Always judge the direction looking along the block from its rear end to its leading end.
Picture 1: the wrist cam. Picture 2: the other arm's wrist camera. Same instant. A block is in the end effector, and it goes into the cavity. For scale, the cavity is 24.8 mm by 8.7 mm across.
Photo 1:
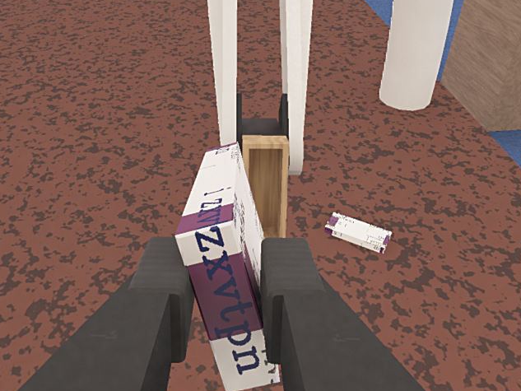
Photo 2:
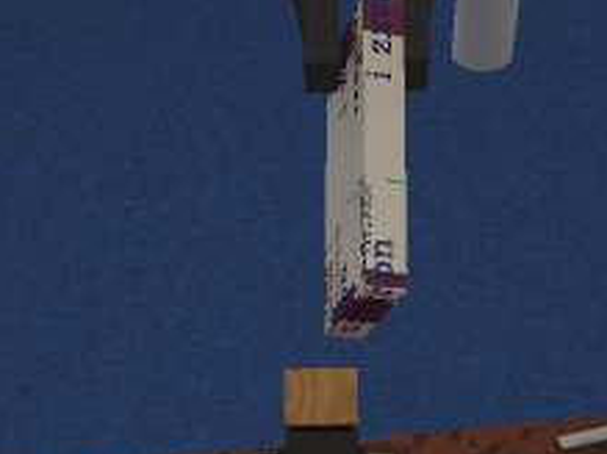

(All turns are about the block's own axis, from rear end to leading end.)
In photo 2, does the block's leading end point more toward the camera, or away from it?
toward

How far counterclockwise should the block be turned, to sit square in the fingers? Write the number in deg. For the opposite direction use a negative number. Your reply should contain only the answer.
-16
